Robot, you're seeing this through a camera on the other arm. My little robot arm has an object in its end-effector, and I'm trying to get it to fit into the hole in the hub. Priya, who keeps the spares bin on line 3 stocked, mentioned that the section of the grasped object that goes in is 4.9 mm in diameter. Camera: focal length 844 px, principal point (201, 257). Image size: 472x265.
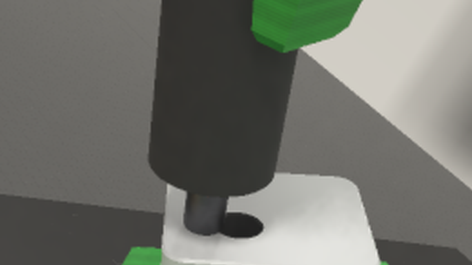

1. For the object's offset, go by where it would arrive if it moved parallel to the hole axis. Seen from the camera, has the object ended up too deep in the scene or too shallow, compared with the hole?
Too shallow
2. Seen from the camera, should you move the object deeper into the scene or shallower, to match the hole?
Deeper
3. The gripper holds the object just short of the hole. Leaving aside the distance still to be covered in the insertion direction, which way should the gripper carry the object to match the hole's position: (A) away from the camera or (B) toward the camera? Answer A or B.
A
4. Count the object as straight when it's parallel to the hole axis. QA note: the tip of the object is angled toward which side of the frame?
Left
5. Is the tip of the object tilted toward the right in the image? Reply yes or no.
no
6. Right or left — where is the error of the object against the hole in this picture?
Left
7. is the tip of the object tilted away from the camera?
yes
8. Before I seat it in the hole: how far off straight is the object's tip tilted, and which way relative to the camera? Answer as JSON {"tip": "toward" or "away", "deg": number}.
{"tip": "away", "deg": 3}
